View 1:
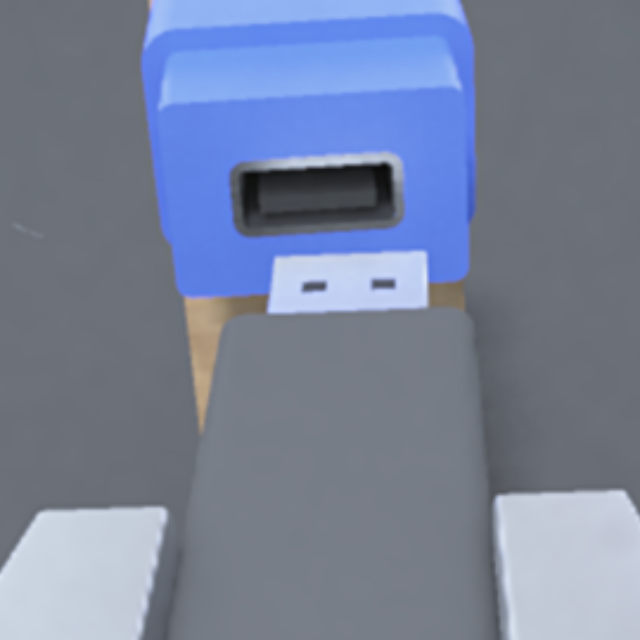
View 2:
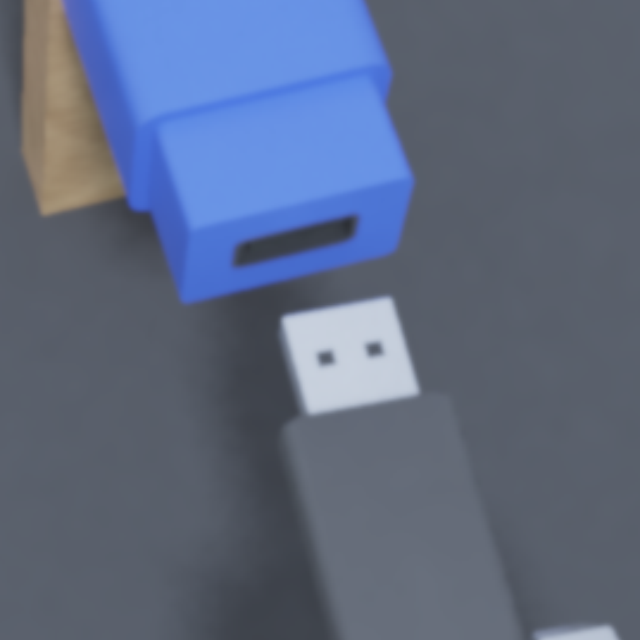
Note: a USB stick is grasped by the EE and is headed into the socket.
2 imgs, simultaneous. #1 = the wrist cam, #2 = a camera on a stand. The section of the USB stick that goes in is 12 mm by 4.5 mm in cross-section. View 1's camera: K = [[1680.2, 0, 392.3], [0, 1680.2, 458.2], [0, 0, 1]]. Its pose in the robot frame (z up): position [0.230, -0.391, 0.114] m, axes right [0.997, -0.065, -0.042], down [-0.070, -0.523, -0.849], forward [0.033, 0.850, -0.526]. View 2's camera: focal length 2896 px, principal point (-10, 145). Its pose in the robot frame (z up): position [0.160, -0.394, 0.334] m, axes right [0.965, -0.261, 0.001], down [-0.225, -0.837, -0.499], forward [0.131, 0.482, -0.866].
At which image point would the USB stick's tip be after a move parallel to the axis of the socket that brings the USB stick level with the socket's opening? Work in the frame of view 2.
(311, 253)
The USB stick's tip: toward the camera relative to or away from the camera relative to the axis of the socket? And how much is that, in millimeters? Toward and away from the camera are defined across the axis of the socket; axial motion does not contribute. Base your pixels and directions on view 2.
4.5 mm away
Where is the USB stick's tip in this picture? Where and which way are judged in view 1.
(352, 278)
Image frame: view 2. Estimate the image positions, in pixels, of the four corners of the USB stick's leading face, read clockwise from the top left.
(281, 315), (391, 296), (385, 314), (278, 334)
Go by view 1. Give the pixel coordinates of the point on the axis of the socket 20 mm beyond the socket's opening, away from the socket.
(325, 303)
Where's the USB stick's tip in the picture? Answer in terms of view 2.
(334, 315)
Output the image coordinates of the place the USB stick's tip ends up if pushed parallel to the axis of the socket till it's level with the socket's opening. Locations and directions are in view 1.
(347, 238)
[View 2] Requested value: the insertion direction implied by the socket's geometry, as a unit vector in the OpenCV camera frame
[-0.26, -0.84, 0.48]
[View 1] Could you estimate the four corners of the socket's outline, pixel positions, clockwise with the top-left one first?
(237, 170), (393, 160), (395, 219), (243, 229)
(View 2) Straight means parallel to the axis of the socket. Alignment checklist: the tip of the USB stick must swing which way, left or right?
left
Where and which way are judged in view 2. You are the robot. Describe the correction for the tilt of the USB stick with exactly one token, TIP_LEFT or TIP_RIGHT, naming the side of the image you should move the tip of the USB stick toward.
TIP_LEFT
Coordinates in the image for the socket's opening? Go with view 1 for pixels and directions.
(317, 195)
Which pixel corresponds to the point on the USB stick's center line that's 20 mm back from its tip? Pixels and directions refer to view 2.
(383, 486)
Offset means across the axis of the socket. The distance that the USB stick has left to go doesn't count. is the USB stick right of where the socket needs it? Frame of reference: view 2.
yes
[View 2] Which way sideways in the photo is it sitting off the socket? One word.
right
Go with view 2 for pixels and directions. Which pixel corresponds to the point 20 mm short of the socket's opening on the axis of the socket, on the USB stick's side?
(355, 405)
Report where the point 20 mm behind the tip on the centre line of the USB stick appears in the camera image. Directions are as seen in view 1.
(346, 406)
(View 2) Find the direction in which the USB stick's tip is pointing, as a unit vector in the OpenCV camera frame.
[-0.20, -0.86, 0.48]
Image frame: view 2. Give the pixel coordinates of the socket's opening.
(295, 241)
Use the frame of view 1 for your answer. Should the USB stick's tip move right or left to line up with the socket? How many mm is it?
2.2 mm left
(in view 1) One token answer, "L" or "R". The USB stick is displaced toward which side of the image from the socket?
R
